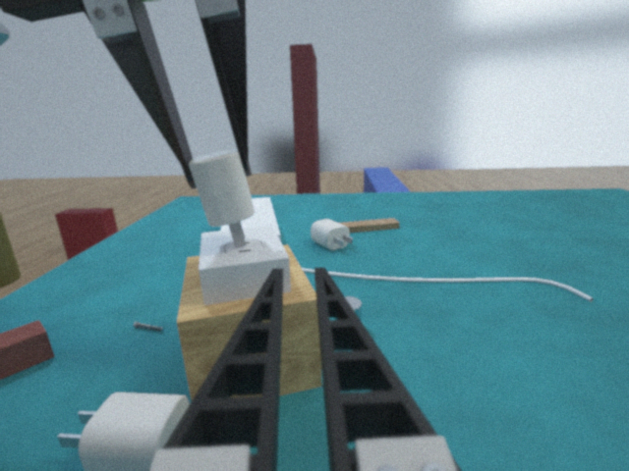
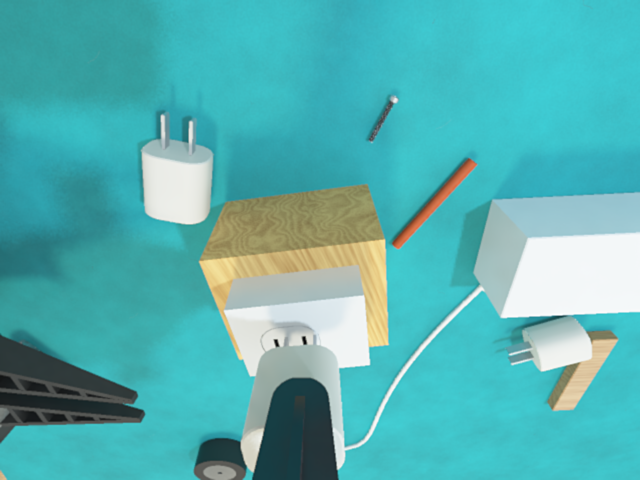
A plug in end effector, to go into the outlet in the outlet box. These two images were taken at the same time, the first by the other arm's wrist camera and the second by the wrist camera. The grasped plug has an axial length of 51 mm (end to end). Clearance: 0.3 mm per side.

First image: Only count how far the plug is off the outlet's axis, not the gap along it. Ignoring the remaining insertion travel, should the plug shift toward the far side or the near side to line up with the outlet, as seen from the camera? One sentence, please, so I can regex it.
It should shift toward the near side.
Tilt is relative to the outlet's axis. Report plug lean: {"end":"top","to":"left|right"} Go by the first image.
{"end":"top","to":"left"}
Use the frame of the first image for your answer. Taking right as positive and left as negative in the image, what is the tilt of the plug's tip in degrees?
10°
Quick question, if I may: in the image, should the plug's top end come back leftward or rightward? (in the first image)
It should come back 10° rightward.
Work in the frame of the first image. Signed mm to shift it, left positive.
-1.6 mm
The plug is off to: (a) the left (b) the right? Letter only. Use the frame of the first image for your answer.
a
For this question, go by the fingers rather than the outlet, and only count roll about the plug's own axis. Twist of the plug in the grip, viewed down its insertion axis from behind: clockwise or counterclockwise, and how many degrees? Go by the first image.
Counterclockwise 5°
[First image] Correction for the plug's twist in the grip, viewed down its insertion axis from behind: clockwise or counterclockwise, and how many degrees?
Clockwise 5°
